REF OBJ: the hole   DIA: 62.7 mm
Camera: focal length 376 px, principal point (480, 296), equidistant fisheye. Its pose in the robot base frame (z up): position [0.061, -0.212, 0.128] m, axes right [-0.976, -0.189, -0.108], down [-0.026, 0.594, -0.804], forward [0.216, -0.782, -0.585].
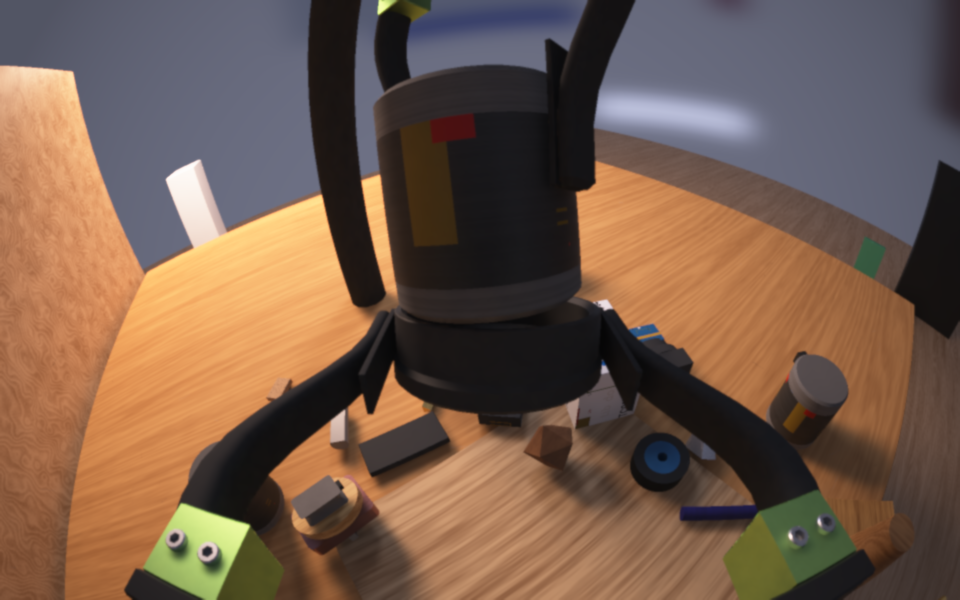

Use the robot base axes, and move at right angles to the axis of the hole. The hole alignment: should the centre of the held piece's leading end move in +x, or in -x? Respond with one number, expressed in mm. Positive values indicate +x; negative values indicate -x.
-0.9

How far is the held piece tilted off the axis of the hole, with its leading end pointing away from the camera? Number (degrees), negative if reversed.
6

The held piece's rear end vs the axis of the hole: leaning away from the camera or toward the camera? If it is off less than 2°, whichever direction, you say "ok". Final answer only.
Toward

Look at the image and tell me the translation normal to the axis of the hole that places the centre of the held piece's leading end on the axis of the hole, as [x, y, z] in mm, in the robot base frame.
[-0.9, -7.6, -3.9]

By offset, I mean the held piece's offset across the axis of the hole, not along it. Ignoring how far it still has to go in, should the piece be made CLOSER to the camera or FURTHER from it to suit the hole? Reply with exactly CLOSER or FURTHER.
FURTHER

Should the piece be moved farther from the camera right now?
Yes

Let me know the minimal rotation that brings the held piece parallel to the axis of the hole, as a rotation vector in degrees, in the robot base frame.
[7, -4, -2]

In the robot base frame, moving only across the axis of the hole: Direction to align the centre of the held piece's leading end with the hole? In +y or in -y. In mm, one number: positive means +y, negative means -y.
-7.6
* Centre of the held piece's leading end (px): (490, 293)
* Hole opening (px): (497, 304)
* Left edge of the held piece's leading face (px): (408, 301)
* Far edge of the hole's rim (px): (497, 291)
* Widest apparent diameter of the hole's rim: 182 px
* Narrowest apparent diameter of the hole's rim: 36 px
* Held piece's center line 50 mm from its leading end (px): (473, 135)
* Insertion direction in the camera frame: [0.01, 0.99, 0.16]
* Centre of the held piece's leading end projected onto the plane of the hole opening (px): (490, 309)
